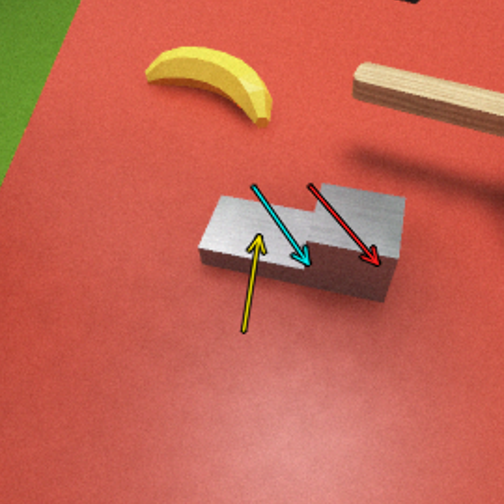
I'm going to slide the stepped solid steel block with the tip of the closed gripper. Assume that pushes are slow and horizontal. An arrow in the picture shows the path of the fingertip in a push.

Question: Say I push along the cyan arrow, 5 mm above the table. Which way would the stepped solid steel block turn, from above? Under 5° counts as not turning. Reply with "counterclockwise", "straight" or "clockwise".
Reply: counterclockwise
